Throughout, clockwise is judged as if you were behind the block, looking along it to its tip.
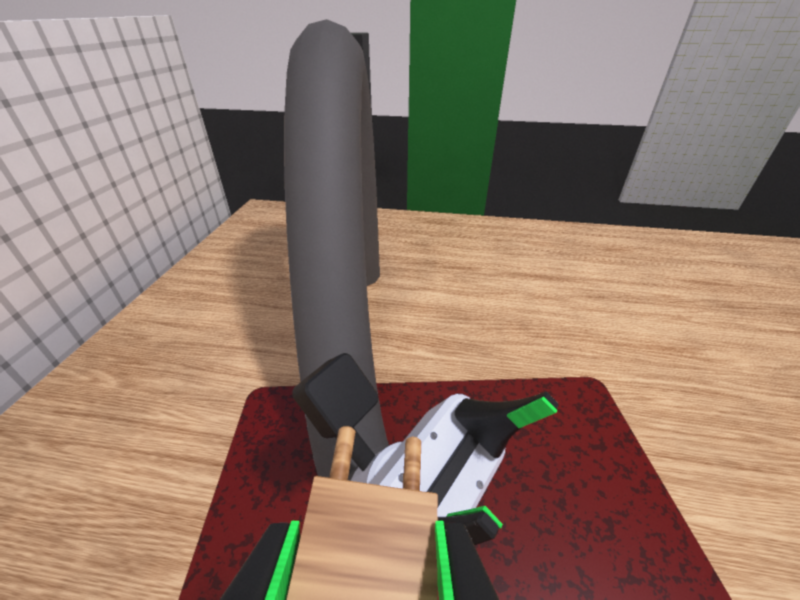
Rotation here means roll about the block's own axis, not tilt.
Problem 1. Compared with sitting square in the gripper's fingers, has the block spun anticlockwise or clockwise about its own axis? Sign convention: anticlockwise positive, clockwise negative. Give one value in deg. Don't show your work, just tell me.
-11
